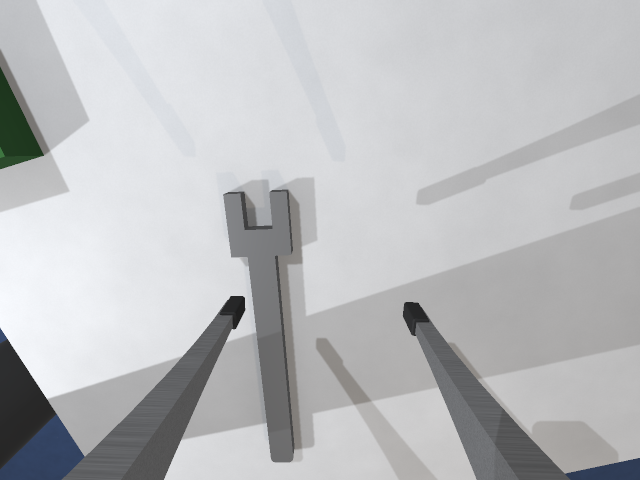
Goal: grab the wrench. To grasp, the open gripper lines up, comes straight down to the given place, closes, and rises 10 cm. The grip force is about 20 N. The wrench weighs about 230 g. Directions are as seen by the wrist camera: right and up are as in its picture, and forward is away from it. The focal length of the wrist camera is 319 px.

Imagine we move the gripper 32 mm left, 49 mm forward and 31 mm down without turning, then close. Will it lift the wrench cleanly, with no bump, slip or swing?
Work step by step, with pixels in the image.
Open fingertips: (210, 339) and (326, 343)
Their height above the table: 15 mm
Way in: clear.
Between the pads: nothing. They close 6 mm short of it.
Answer: No.

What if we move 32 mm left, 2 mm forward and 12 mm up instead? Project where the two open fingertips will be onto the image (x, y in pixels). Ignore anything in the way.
(173, 275) and (328, 280)

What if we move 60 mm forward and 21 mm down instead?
(268, 317) and (377, 321)

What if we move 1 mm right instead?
(247, 303) and (405, 309)

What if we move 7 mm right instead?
(262, 303) and (420, 309)
